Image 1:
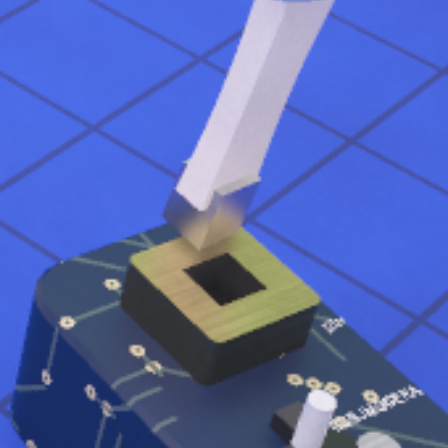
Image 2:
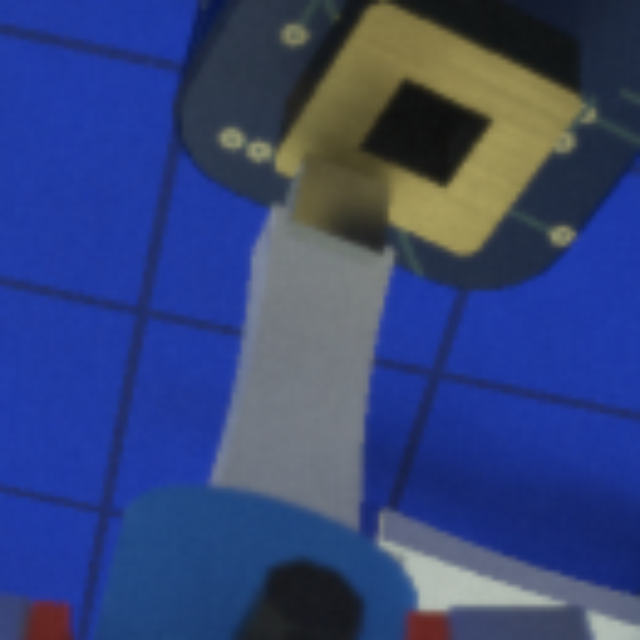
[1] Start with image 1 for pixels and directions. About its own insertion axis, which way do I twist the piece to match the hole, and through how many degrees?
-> Clockwise, through 5 degrees.

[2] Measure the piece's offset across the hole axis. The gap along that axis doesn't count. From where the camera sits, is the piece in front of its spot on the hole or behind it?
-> behind

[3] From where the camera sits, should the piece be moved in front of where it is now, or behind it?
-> in front

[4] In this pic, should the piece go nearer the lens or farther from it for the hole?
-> Nearer

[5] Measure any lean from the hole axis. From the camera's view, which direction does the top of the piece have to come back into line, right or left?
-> Left

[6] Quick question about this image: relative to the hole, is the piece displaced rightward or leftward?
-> It's displaced leftward.
